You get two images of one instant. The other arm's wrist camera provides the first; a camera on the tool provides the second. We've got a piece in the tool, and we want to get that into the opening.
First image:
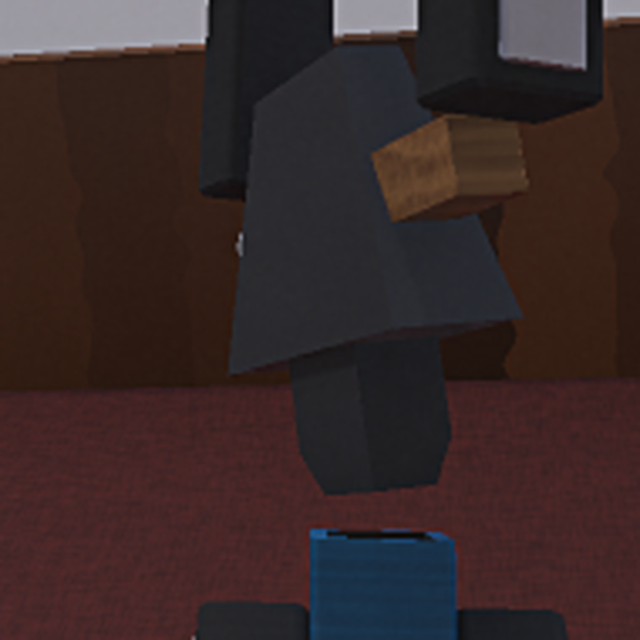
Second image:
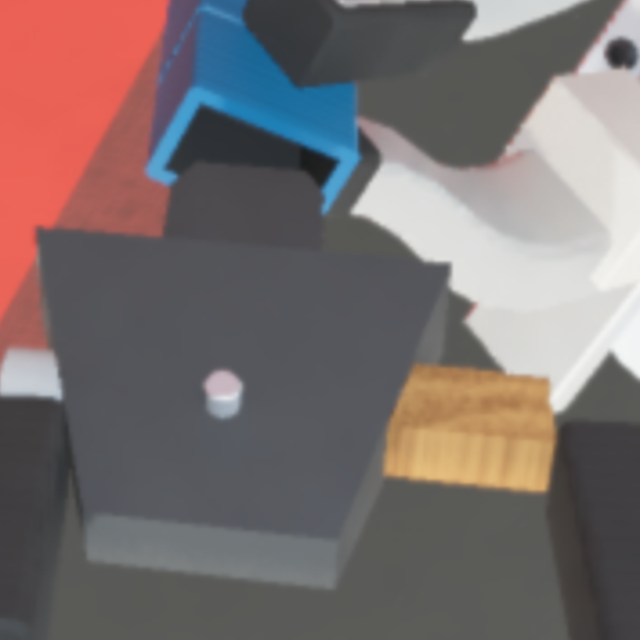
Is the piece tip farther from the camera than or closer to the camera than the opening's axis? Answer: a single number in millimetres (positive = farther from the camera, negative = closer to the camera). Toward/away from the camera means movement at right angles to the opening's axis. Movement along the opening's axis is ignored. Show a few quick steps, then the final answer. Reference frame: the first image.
The first image: tip at (379, 490), opening at (378, 534)
The second image: tip at (250, 188), opening at (251, 164)
Let g be the gap along the axis, d the offset away from the first image's camera, and s the offset to the right in the first image
s ≈ 0.1 mm
In the first image it looks 3.5 mm out along the axis: 1.0 g + 0.04 d = 3.5
In the second image it looks 0.0 mm across the axis (right is positive): -0.9 d + 0.43 s = 0.0
Solving: g = 3.5 mm, d = 0.0 mm
Answer: 0.0
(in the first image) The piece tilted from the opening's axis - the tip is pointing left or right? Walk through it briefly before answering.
Tip at (379, 490)
30 mm back along its center line: (331, 134)
If it were straight, that would be at (377, 132)
The difference has a component of 45.6 px left
At about 11.63 px/mm, that's 45.6 / 11.63 = 3.9 mm
Its tail end leans asin(3.9 / 30) = 7° that way, so its tip points right
Answer: Right
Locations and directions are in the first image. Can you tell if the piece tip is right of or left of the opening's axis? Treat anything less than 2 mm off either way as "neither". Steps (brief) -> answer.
Tip at (379, 490), opening at (378, 534)
Gap along the axis ≈ 3.5 mm
Pushed straight in, it lands at (379, 534)
Its miss has a component of 1.1 px right
Scale that way ≈ 12.38 px/mm
Offset = 1.1 / 12.38 = 0.1 mm
Answer: neither
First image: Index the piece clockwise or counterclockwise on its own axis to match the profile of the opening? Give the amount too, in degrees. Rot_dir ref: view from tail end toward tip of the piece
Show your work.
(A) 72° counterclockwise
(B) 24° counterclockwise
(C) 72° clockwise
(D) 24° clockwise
Across its tip, its midline runs from (349, 494) to (409, 486)
Matched to the opening, that would run from (346, 494) to (412, 486)
So it's rolled about 24° counterclockwise
Answer: D
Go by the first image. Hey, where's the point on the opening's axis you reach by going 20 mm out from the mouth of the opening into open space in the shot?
(377, 288)
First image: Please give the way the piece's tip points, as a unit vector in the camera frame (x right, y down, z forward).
[0.11, 0.96, -0.24]
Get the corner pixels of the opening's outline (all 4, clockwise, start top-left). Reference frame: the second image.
(200, 102), (341, 160), (300, 225), (162, 169)
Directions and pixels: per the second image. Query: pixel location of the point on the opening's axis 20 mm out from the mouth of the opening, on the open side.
(245, 322)
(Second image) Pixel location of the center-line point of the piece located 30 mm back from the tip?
(216, 485)
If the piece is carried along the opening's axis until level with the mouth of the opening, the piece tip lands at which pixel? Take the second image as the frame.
(251, 163)
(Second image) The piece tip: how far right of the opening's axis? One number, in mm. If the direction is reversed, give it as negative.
0.0
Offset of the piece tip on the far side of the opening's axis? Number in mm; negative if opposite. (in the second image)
-0.1
